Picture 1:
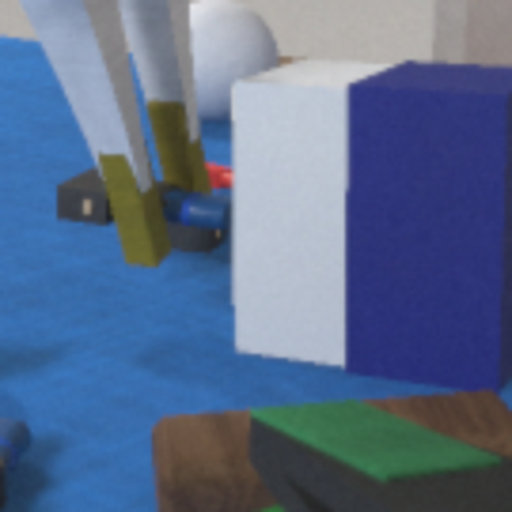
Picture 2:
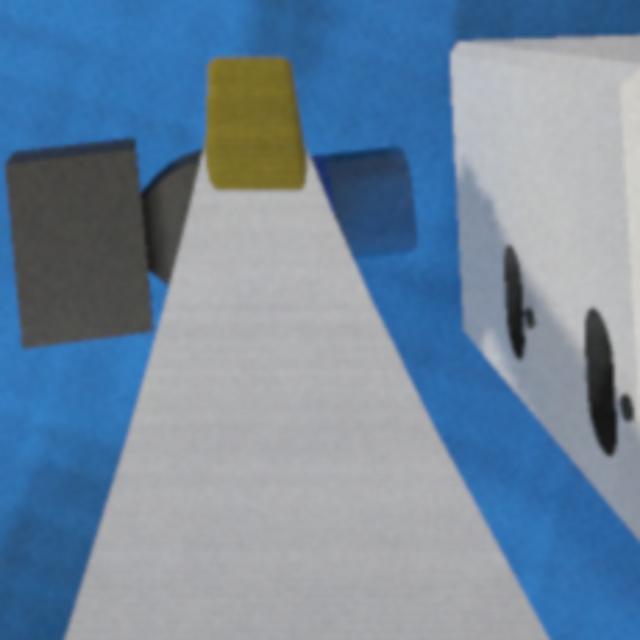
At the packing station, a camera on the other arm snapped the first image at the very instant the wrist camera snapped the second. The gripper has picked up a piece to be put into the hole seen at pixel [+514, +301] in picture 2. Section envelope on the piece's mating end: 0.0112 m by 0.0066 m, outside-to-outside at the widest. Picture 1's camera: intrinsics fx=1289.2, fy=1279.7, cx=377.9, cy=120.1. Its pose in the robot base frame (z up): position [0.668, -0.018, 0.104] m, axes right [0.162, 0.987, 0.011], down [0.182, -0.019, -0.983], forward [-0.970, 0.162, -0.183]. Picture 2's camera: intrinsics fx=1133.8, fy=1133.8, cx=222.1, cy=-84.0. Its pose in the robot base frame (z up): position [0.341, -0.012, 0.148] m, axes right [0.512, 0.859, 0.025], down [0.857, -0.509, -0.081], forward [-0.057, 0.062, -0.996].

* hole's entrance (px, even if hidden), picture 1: x=252, y=226
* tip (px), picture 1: x=230, y=214
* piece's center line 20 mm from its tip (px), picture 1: x=153, y=203
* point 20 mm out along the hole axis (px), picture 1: x=173, y=218
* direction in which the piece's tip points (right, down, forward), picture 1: [0.96, 0.11, -0.25]
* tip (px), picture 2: x=406, y=198
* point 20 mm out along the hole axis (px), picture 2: x=323, y=309
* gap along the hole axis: 11 mm
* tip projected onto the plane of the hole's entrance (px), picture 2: x=506, y=194
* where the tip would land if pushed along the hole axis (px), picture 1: x=271, y=218
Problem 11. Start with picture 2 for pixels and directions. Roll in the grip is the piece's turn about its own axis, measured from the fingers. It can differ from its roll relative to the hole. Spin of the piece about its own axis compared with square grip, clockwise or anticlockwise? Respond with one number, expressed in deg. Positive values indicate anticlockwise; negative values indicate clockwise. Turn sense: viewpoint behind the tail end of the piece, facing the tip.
17
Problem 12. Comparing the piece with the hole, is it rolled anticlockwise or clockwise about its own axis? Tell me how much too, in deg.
2° clockwise
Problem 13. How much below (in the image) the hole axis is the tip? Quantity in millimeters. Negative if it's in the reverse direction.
-11
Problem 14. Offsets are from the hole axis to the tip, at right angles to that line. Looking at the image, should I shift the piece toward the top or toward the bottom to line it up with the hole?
Shift it toward the bottom of the image.
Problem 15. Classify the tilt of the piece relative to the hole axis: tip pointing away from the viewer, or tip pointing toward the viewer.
away
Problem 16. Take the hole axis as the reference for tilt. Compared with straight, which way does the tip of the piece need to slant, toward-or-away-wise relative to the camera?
Toward the camera
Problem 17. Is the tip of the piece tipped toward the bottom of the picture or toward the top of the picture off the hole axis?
up
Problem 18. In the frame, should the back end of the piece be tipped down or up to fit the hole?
up
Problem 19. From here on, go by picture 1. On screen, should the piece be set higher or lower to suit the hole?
lower
